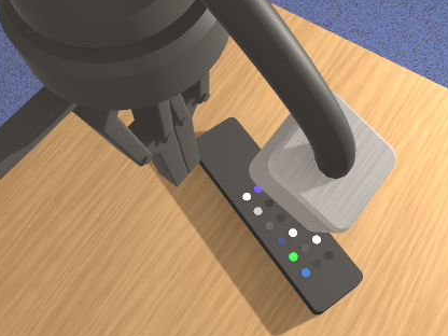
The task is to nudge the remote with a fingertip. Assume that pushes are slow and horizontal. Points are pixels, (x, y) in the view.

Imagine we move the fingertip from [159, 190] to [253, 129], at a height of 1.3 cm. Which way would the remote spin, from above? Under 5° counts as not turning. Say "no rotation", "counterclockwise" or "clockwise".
clockwise
